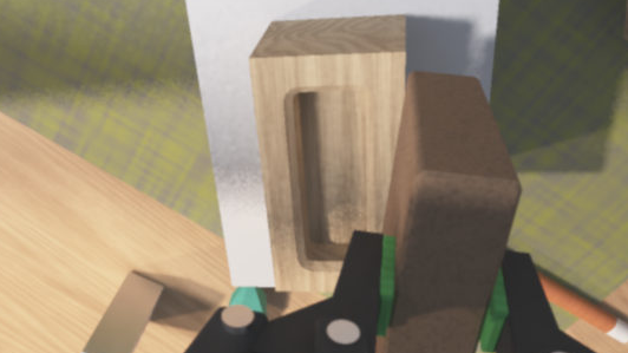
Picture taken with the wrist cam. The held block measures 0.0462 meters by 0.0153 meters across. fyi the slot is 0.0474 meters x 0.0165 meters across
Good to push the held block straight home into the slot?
Not yet. Swing the held block's rear end 4° further from the camera, pivoting on its leading end. Roll it 8° anticlockwise, as seen from its rear end. Move the held block 21.8 mm to the left and 6.5 mm further from the camera. Then guide it straight in.
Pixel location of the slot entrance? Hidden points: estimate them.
(331, 187)
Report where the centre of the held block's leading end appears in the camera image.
(425, 171)
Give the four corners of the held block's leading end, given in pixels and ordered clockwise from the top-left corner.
(411, 72), (476, 79), (437, 256), (381, 249)
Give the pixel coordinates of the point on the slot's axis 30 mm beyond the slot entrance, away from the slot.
(318, 256)
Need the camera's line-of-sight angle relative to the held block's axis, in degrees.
24
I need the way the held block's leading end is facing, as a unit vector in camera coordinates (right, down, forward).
[0.15, -0.50, 0.85]
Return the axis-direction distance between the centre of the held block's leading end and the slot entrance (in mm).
1.6
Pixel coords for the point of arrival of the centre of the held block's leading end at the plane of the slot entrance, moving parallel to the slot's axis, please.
(425, 168)
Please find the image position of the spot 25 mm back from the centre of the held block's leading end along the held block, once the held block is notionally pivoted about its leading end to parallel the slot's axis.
(428, 228)
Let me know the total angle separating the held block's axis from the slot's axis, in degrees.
4
